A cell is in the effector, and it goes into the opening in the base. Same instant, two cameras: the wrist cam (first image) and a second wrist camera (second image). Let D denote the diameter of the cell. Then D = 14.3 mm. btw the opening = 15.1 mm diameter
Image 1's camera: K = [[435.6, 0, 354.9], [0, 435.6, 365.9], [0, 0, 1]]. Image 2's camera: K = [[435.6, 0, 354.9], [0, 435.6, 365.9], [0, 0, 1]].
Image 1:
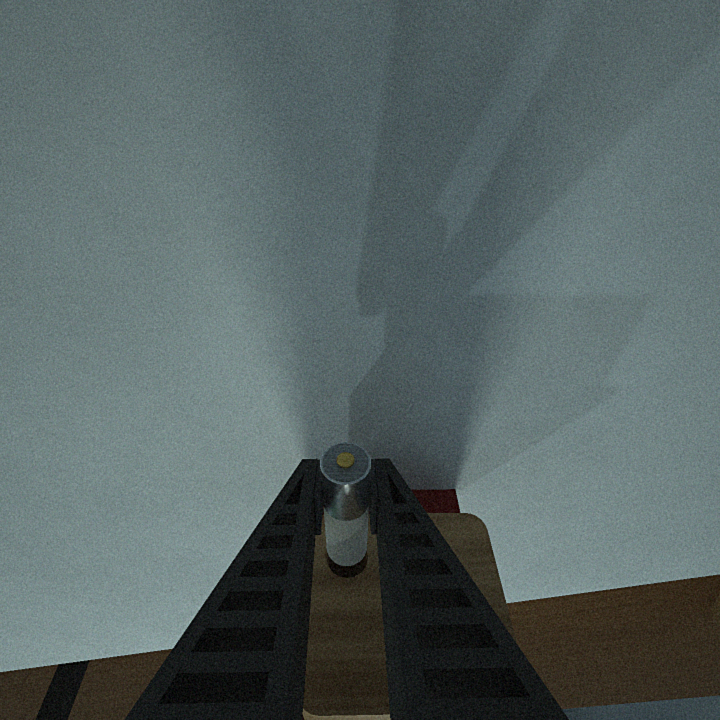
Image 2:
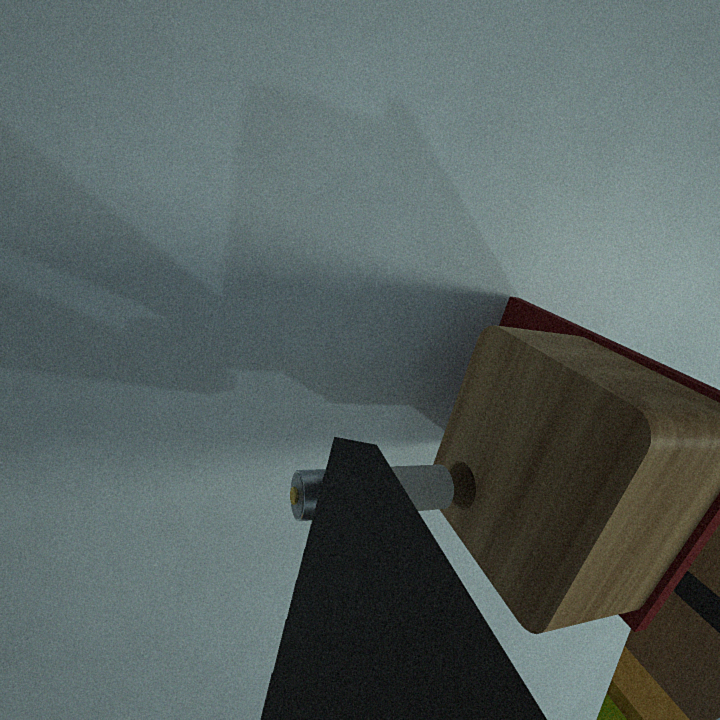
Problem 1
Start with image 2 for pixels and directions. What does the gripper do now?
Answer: It's lined up and straight, so guide it straight in.
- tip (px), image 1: x=346, y=546
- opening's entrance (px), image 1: x=347, y=556
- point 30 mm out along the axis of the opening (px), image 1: x=347, y=513
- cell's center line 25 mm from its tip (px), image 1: x=346, y=509
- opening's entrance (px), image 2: x=460, y=485
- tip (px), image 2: x=441, y=486
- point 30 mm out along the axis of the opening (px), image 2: x=381, y=489
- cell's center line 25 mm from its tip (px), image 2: x=374, y=490
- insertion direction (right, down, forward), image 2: [0.92, 0.06, 0.40]
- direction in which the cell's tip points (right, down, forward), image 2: [0.92, 0.06, 0.40]
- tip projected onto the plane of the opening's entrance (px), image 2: x=460, y=485
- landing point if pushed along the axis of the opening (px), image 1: x=346, y=556
